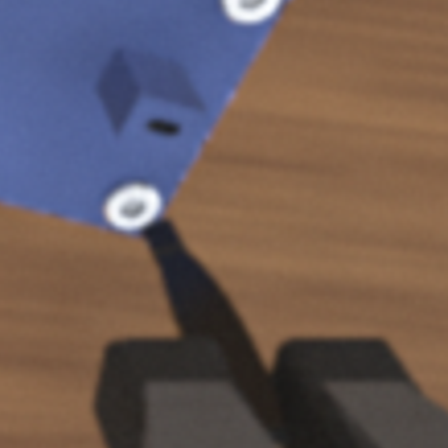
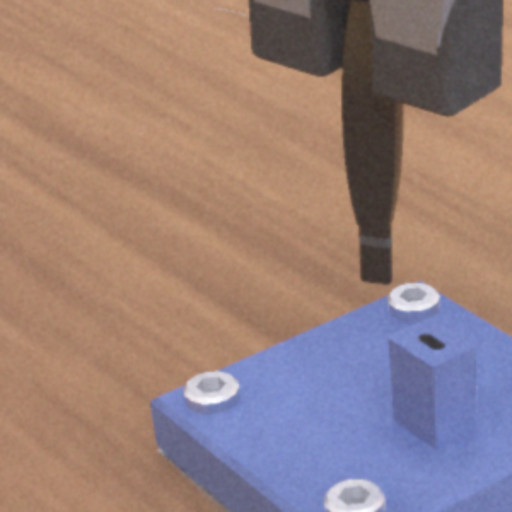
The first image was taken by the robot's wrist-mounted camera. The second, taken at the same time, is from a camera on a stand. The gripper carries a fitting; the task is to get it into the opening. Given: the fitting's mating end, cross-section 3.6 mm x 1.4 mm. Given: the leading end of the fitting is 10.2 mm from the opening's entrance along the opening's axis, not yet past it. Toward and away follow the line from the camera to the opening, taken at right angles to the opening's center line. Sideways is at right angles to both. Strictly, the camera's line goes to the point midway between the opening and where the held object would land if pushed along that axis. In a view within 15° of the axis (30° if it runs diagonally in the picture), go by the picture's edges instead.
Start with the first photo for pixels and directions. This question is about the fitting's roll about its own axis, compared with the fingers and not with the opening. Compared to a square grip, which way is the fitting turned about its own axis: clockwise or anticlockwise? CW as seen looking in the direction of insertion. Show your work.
Across its tip, its midline runs from (139, 230) to (172, 220)
Square in the fingers, that would run from (139, 225) to (172, 225)
So it's rolled about 21° anticlockwise
Answer: anticlockwise
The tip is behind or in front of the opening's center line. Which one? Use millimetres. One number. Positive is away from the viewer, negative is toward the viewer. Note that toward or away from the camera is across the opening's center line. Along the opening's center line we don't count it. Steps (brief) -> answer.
The first photo: tip at (155, 225), opening at (163, 127)
The second photo: tip at (376, 280), opening at (431, 341)
Let g be the gap along the axis, d the offset away from the first photo's camera, and s the offset to the right in the first photo
s ≈ -5.1 mm
In the first photo it looks 9.1 mm out along the axis: 0.59 g + 0.81 d + 0.02 s = 9.1
In the second photo it looks 6.8 mm out along the axis: 0.84 g - 0.54 d - 0.07 s = 6.8
Solving: g = 10.2 mm, d = 3.9 mm
Answer: 3.9
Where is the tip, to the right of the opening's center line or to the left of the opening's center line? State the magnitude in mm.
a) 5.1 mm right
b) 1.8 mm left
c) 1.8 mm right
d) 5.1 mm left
d
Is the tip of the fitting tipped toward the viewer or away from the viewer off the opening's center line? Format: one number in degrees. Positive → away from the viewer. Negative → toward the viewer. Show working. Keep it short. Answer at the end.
Tip at (155, 225)
20 mm back along its center line: (219, 348)
If it were straight, that would be at (211, 352)
The difference has a component of 0.4 px toward the viewer
At about 7.86 px/mm, that's 0.4 / 7.86 = 0.1 mm
Its rear end leans asin(0.1 / 20) = 0° that way
Answer: 0
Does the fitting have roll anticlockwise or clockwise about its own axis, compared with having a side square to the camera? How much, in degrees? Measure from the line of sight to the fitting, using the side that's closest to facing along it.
Hard to tell from this view: somewhere between 19° clockwise and 18° anticlockwise. I'd look again from closer, or from another side.
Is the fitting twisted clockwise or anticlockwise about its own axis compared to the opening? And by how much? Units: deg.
anticlockwise, 37°
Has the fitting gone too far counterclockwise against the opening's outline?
Yes
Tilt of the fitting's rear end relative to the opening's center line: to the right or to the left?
right
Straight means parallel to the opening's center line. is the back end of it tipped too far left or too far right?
right
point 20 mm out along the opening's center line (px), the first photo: (218, 236)
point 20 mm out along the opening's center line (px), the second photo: (423, 182)
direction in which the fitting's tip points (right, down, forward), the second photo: [0.00, 0.83, 0.56]
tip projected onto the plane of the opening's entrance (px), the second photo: (381, 360)
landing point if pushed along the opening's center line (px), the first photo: (132, 171)
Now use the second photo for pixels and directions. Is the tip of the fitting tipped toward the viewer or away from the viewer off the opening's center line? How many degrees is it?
0°
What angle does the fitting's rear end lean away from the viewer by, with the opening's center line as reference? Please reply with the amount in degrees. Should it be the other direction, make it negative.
0
